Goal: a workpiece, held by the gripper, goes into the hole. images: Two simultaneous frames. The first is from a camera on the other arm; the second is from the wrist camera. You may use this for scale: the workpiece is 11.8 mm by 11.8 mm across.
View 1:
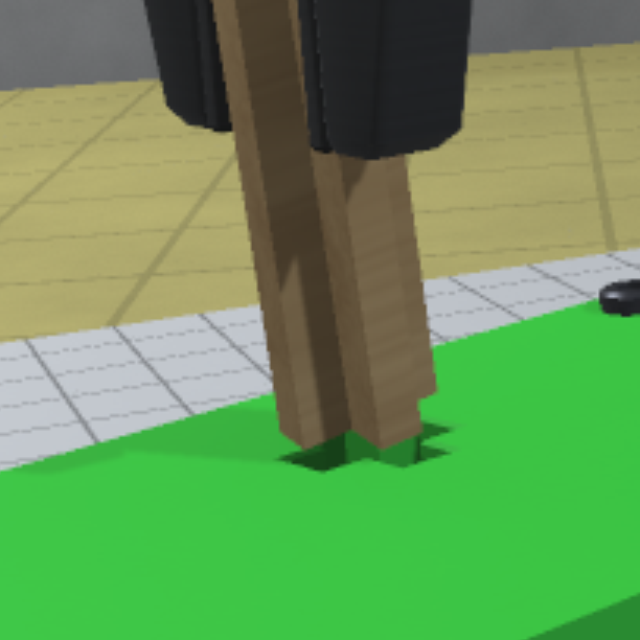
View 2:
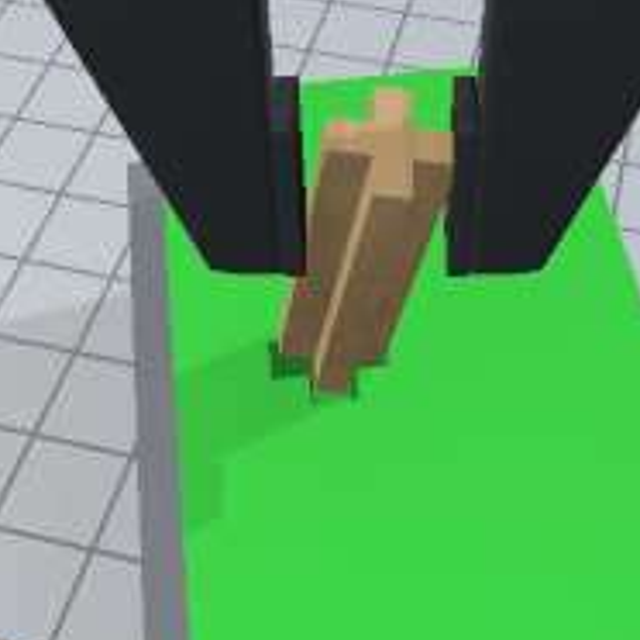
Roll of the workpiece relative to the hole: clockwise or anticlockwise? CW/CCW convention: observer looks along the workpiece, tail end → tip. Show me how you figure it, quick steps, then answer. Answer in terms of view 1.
Across its tip, its midline runs from [292, 441] to [425, 384]
Matched to the hole, that would run from [299, 445] to [418, 380]
So it's rolled about 9° clockwise
Answer: Clockwise
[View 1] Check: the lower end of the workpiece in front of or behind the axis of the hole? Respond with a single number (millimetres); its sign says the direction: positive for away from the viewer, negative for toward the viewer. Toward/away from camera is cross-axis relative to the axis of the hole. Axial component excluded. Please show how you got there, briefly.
View 1: tip at [359, 412], hole at [372, 442]
View 2: tip at [331, 345], hole at [330, 352]
Let g be the gap along the axis, d the offset away from view 1's camera, and s the offset to the right in view 1
s ≈ -0.7 mm
In view 1 it looks 2.2 mm out along the axis: 0.96 g + 0.27 d = 2.2
In view 2 it looks 0.1 mm across the axis (right is positive): -0.84 d + 0.54 s = 0.1
Solving: g = 2.5 mm, d = -0.6 mm
Answer: -0.6
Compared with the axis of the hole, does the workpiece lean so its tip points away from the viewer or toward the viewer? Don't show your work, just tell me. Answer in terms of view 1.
Away
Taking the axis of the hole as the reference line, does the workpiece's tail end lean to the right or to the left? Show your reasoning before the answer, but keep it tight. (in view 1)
Tip at [359, 412]
10 mm back along its center line: [341, 289]
If it were straight, that would be at [348, 279]
The difference has a component of 7.4 px to the left
At about 13.53 px/mm, that's 7.4 / 13.53 = 0.5 mm
Its tail end leans asin(0.5 / 10) = 3° that way, so its tip points to the right
Answer: Left
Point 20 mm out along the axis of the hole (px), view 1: [349, 176]
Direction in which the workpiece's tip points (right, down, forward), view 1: [0.13, 0.96, 0.24]
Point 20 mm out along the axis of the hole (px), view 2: [324, 235]
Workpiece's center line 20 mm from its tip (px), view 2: [359, 253]
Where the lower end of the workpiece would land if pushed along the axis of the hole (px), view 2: [331, 358]
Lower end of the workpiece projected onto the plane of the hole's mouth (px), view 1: [362, 445]
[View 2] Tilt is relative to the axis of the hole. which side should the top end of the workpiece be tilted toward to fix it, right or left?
left
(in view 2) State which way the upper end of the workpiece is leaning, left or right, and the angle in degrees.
Right, 9 degrees
